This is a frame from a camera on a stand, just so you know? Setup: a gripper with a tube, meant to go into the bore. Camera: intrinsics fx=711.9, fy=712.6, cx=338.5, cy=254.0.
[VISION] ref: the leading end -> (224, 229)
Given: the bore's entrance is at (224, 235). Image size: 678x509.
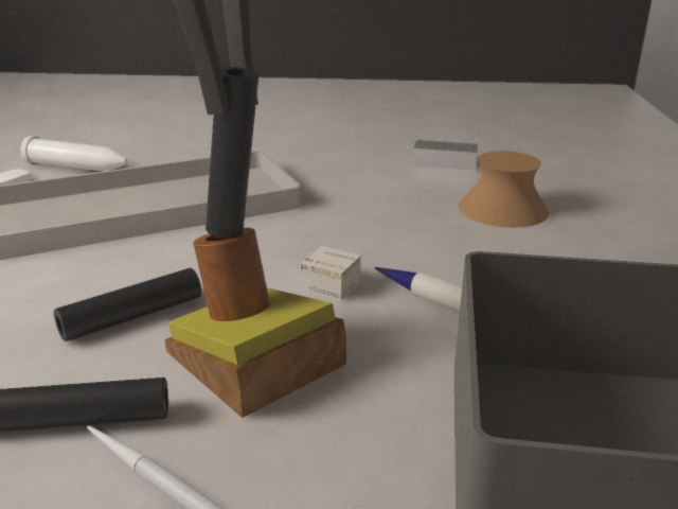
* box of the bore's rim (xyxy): [205, 230, 242, 241]
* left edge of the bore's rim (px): (205, 239)
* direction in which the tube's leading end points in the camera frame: [-0.15, 0.86, 0.49]
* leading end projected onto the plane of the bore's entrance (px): (226, 236)

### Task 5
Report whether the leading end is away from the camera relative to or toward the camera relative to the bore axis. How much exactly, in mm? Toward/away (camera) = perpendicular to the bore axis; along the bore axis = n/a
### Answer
Can't tell exactly from this view: probably between 13.0 mm toward and 1.0 mm toward. I'd look again from closer, or from another side.

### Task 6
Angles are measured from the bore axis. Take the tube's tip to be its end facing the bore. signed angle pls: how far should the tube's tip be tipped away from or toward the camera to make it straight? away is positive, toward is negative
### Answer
-18.1°

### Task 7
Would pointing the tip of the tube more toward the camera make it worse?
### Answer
No

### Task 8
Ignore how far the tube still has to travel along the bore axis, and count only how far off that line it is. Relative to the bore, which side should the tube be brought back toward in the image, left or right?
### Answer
Left

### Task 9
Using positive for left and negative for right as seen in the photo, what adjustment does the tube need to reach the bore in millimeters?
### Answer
+0.9 mm

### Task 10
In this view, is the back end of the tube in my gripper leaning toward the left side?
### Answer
No

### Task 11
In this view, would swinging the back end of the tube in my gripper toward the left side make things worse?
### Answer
No
